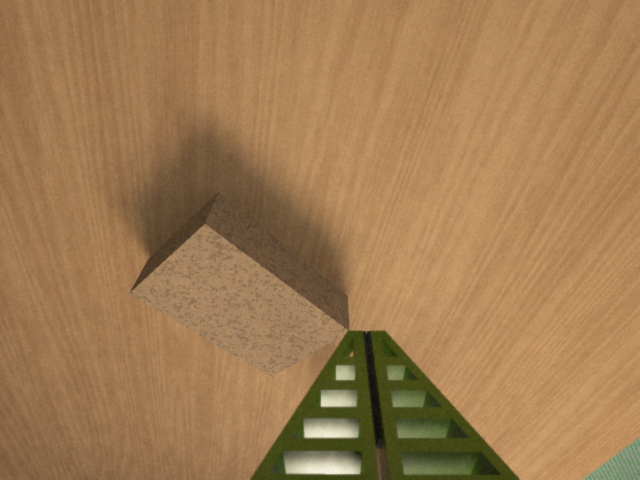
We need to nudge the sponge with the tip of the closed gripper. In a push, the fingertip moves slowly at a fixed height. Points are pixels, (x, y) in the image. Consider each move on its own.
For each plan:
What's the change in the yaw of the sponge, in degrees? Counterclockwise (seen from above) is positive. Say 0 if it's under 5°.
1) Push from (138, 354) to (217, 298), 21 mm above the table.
-17
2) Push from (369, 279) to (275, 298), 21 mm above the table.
0
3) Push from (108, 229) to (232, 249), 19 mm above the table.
-23
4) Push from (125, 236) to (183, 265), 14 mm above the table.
0
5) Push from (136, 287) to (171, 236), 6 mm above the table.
-32
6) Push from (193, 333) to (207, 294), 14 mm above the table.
-19
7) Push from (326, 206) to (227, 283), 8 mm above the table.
38
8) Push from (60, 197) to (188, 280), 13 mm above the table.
6
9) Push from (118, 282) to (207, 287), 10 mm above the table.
-18
